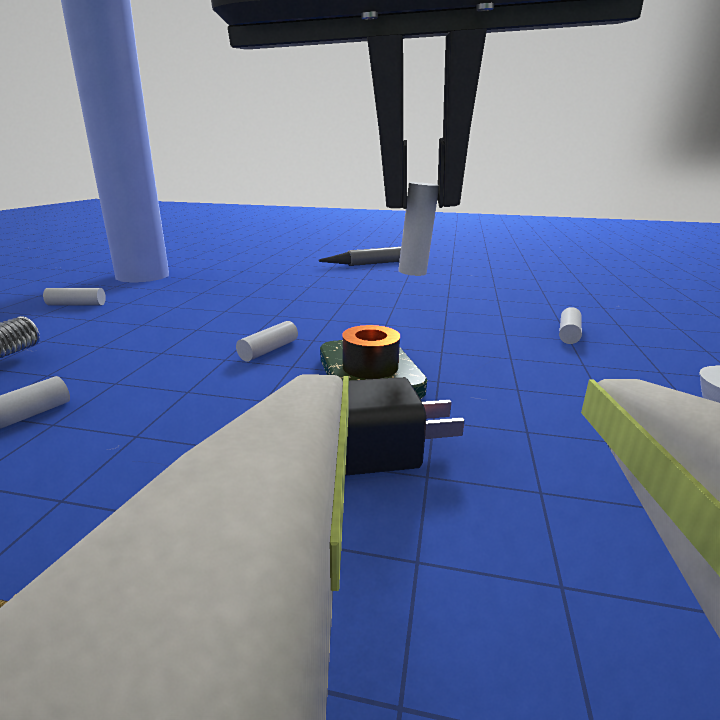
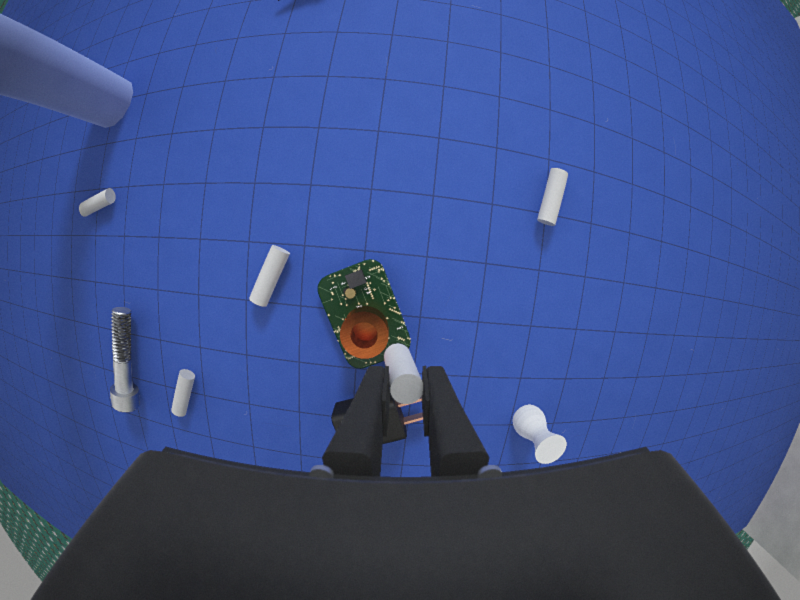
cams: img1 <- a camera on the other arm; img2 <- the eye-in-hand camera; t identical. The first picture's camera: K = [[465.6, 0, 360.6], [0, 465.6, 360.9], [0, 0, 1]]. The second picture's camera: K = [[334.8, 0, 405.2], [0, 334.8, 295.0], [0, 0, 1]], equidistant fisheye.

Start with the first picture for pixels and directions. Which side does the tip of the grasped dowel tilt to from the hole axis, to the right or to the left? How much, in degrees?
Left, 4°
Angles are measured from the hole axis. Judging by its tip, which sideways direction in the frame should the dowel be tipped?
Right
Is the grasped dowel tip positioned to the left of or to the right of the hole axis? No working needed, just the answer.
Right
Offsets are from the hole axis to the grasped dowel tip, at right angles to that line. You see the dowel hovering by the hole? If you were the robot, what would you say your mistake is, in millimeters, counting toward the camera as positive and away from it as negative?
+1.9 mm
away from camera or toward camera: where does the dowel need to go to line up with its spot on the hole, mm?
away from camera, 1.9 mm
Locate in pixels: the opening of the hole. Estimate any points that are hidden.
[371, 334]
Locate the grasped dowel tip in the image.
[412, 272]
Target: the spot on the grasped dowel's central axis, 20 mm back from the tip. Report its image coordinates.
[419, 222]
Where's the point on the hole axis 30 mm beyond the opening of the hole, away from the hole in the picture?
[372, 268]
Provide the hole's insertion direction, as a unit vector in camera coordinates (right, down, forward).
[-0.02, 0.91, 0.41]
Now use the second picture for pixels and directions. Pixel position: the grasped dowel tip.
[397, 356]
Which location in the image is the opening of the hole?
[364, 335]
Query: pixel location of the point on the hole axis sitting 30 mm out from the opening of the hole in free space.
[359, 354]
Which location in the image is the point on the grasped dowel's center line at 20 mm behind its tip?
[402, 373]
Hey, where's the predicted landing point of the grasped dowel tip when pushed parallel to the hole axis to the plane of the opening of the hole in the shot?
[395, 337]
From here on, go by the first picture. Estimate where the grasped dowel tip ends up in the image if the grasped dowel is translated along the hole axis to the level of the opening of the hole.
[408, 337]
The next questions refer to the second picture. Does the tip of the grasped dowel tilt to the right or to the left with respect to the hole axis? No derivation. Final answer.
Left
